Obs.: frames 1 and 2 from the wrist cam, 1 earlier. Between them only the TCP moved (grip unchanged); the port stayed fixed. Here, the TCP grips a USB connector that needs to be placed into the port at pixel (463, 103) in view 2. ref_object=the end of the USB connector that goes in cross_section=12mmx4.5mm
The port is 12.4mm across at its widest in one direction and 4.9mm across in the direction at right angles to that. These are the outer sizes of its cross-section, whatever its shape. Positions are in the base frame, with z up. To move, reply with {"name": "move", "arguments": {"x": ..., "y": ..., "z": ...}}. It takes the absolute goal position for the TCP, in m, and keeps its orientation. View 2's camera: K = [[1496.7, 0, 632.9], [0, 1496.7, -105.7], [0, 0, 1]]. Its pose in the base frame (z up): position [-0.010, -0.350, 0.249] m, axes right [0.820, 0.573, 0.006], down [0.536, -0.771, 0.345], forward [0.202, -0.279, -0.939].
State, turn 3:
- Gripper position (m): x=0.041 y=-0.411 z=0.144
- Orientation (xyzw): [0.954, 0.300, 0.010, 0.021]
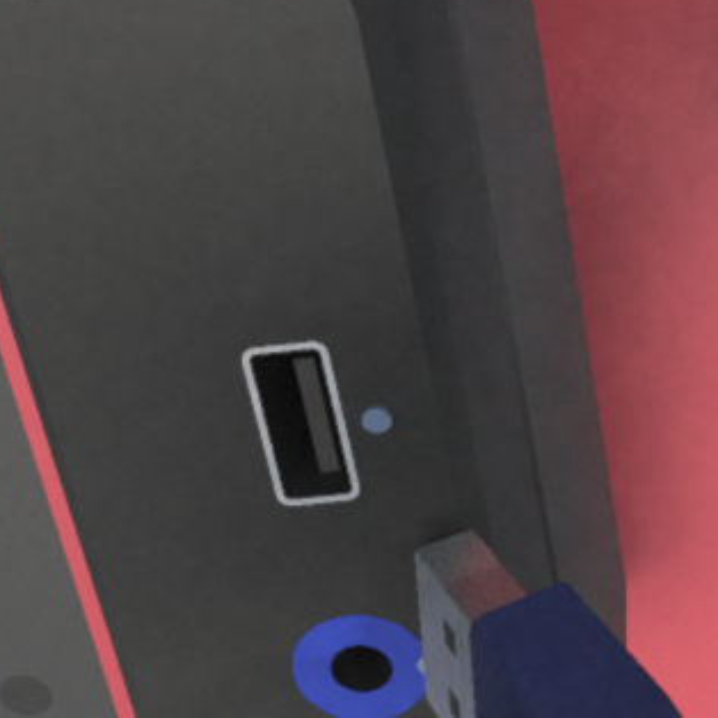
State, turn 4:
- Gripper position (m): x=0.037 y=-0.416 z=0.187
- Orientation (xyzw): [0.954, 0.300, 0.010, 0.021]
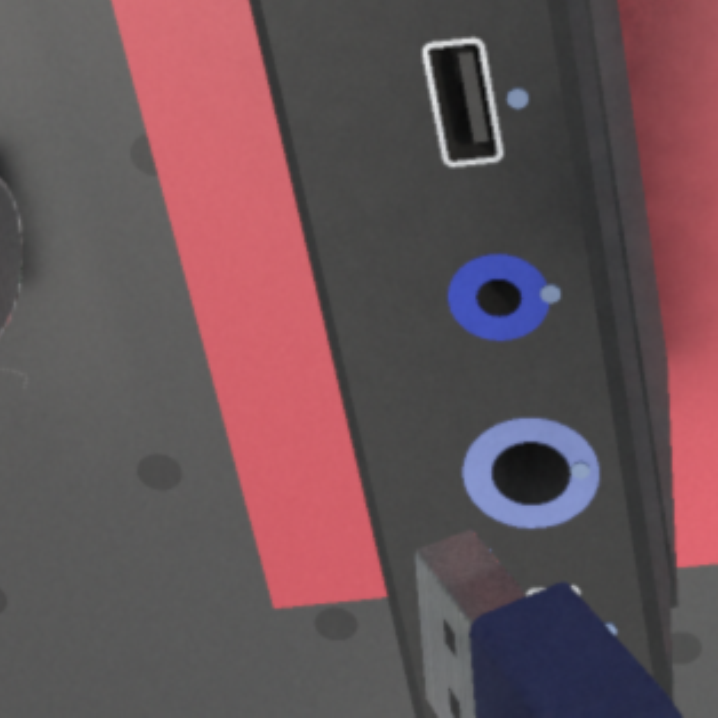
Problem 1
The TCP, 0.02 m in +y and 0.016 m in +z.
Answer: {"name": "move", "arguments": {"x": 0.037, "y": -0.396, "z": 0.203}}

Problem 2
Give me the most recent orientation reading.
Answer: [0.954, 0.300, 0.010, 0.021]

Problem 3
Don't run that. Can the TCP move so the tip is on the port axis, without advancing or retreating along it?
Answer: {"name": "move", "arguments": {"x": 0.025, "y": -0.404, "z": 0.187}}
